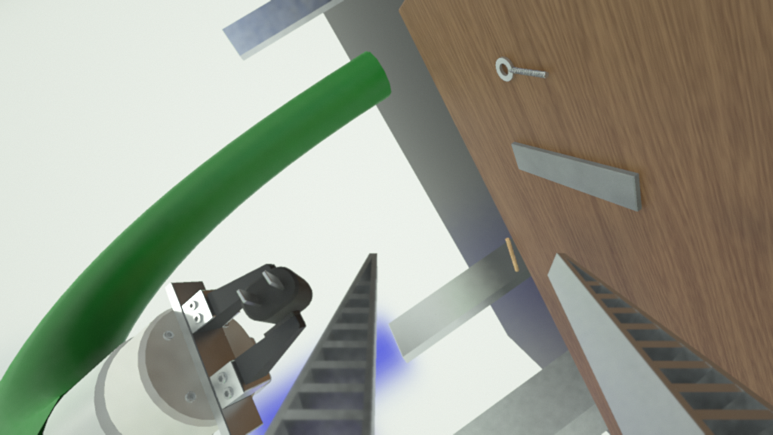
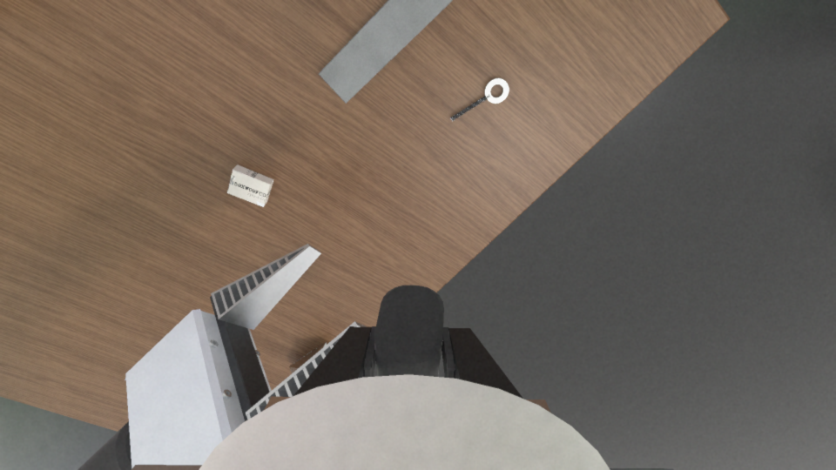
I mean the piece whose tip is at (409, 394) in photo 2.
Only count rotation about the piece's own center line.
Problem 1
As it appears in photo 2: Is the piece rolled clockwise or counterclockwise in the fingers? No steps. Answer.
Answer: Clockwise
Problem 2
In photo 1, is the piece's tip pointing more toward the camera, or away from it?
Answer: Toward
